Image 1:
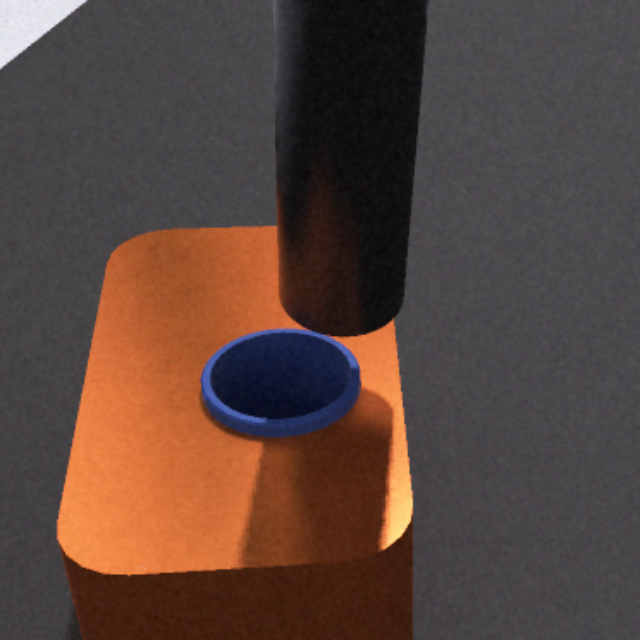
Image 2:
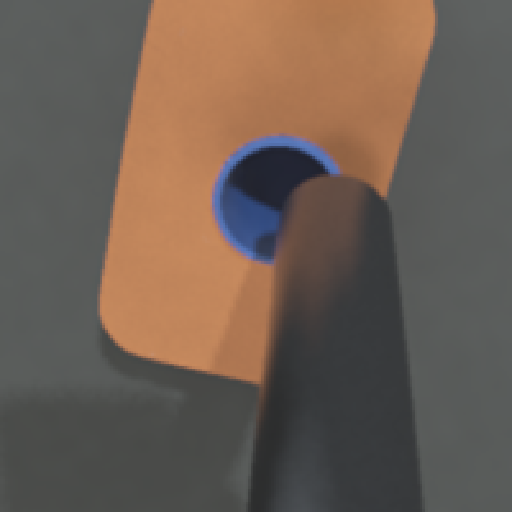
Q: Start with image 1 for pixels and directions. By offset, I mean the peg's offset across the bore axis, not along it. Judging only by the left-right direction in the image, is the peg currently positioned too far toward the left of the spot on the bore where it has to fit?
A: No

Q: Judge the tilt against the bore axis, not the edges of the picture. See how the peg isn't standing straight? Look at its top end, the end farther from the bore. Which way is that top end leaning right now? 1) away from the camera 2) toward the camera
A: 2

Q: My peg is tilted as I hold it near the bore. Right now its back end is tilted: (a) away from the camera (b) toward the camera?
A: b

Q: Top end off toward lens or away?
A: toward

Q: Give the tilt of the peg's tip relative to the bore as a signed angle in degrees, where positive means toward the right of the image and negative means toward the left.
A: -3°

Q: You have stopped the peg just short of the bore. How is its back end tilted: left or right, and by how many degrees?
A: Right, 3°

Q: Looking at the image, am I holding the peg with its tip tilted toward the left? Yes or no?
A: Yes

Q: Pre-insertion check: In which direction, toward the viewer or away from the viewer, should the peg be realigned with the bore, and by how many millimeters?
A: Toward the viewer, 2.7 mm

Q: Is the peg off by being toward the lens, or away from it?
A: Away from the lens, 2.7 mm.
